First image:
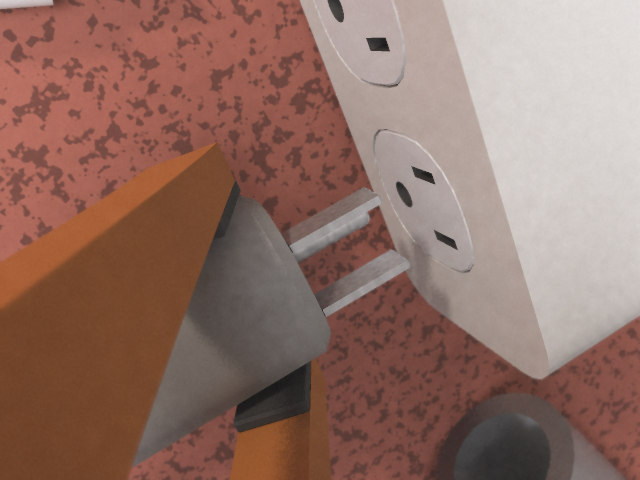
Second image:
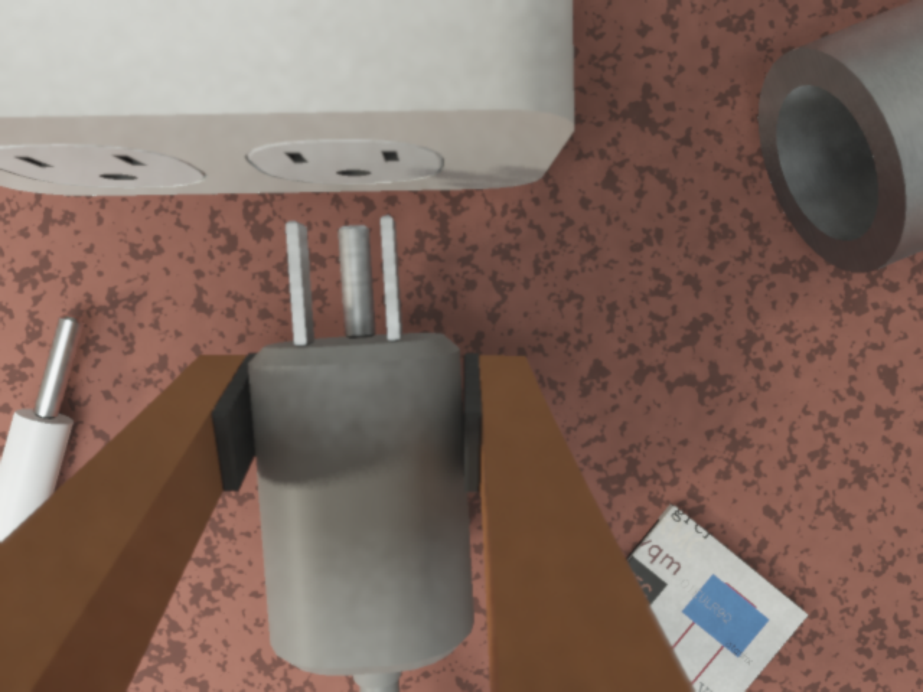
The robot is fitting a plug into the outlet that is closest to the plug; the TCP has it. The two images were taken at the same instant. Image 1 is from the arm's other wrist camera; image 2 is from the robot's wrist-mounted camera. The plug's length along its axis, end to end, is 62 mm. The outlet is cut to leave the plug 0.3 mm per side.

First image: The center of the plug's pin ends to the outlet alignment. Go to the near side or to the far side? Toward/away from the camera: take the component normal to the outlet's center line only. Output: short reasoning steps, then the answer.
The first image: tip at (376, 218), outlet at (419, 201)
The second image: tip at (347, 223), outlet at (348, 164)
Let g be the gap along the axis, d the offset away from the first image's camera, and s the offset downward in the first image
s ≈ -1.0 mm
In the first image it looks 8.0 mm out along the axis: 0.94 g + 0.35 d = 8.0
In the second image it looks -0.4 mm across the axis (right is positive): 0.53 d + 0.85 s = -0.4
Solving: g = 8.2 mm, d = 0.8 mm
=> Near side

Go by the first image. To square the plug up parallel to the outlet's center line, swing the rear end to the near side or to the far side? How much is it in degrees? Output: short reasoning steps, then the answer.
If it were straight, the plug would be seen about 74° from end-on
It's seen about 77° from end-on
Its rear end leans 77 - 74 = 3° to the far side, so its tip points to the near side
=> Near side, 3°

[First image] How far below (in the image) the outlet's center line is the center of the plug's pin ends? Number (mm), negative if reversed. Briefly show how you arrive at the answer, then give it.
Tip at (376, 218), outlet at (419, 201)
Gap along the axis ≈ 8.1 mm
Pushed straight in, it lands at (415, 197)
Its miss has a component of 5.7 px toward the top of the picture
Scale that way ≈ 5.66 px/mm
Offset = 5.7 / 5.66 = 1.0 mm
=> -1.0
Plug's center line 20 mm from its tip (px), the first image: (276, 275)
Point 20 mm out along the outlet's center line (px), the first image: (322, 255)
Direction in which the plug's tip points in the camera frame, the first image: [0.86, -0.49, 0.15]
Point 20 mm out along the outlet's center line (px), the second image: (352, 305)
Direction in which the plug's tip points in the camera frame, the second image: [-0.05, -1.00, -0.08]
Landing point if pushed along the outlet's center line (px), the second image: (346, 166)

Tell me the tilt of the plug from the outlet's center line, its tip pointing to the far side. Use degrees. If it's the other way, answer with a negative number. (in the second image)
-2

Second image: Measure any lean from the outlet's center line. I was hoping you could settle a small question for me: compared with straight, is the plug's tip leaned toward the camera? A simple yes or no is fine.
Yes

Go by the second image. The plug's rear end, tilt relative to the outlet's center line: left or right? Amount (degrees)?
Right, 2°

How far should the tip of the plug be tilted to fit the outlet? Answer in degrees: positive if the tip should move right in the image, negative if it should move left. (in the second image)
+2°
